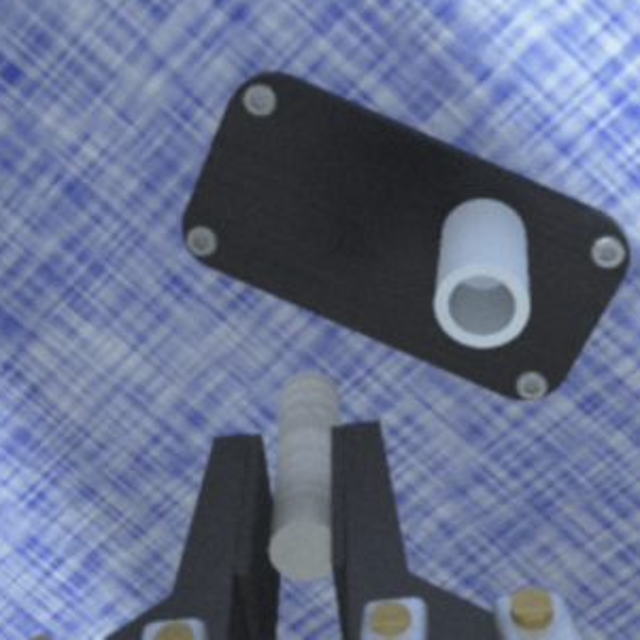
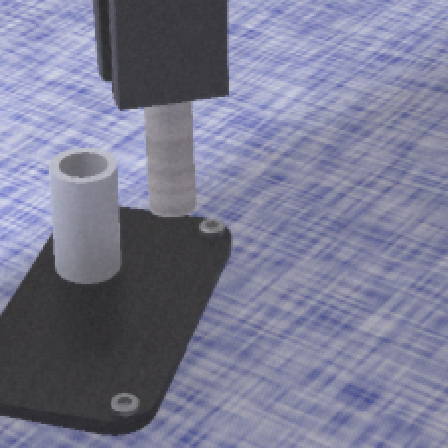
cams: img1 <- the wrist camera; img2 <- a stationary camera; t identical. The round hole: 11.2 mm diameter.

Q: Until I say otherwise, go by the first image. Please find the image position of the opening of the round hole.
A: [481, 306]
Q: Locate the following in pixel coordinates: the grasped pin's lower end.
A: [310, 396]
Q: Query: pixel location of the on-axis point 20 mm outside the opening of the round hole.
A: [480, 369]
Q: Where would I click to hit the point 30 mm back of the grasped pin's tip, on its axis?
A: [306, 508]
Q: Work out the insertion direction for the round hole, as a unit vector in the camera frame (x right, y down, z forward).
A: [0.14, -0.33, 0.93]
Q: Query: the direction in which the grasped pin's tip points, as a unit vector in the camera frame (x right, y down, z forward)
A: [0.00, -0.32, 0.95]
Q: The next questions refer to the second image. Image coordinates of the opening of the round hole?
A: [83, 164]
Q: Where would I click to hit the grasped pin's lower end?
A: [172, 207]
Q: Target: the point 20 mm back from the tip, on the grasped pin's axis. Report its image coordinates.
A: [168, 118]
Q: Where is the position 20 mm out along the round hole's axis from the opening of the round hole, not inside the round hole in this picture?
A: [79, 86]
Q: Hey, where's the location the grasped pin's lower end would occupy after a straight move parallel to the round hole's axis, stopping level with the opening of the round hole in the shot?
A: [173, 224]
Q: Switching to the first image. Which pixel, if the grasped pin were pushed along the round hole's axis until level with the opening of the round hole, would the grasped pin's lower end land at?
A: [313, 383]
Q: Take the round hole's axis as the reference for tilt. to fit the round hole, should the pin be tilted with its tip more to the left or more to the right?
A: right
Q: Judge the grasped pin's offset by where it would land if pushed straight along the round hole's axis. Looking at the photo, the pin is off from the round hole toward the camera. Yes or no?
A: No
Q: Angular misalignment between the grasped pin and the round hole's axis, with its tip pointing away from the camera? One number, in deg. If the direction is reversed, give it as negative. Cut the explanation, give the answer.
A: +1.9
